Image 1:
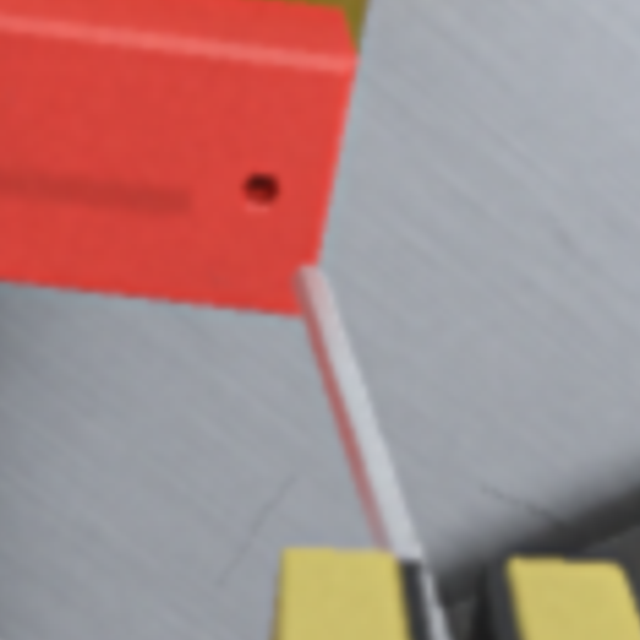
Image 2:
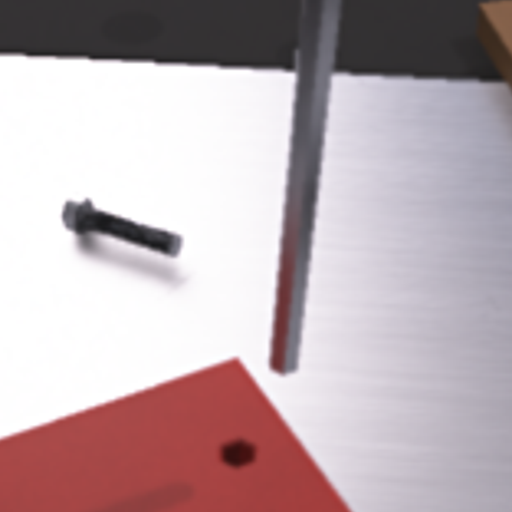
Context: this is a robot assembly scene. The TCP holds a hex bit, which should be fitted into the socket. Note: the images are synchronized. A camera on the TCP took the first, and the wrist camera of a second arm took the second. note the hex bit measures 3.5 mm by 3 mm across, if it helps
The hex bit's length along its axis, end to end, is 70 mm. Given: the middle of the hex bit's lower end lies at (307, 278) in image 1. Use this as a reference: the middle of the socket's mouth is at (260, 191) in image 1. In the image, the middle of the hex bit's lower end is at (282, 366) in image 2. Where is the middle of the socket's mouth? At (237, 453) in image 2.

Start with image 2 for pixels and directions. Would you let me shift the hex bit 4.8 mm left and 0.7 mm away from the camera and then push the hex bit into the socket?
Not yet. Swing the hex bit's back end 4° left, pivoting on its tip. Roll it 5° clockwise, as seen from its back end. Then make that move, and slide it straight in.
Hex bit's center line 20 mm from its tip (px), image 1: (345, 393)
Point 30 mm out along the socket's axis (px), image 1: (287, 337)
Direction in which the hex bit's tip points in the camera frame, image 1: [-0.06, -0.37, 0.93]
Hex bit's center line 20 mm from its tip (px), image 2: (300, 201)
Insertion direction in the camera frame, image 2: [0.02, 0.65, 0.76]
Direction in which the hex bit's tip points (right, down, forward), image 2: [-0.05, 0.65, 0.76]
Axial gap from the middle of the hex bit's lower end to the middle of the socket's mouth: 12.9 mm
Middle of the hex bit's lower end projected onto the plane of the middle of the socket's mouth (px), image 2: (282, 456)
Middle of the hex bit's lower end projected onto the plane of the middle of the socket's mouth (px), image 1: (295, 219)

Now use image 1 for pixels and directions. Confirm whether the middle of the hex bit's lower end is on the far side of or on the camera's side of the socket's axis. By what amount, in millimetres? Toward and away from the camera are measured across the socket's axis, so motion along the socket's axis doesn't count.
3.9 mm to the far side

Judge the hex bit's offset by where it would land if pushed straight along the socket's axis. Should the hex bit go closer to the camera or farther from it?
Closer

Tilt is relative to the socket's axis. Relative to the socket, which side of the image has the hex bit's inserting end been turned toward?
Left

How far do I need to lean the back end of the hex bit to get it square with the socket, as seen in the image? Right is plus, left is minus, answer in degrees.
-3°
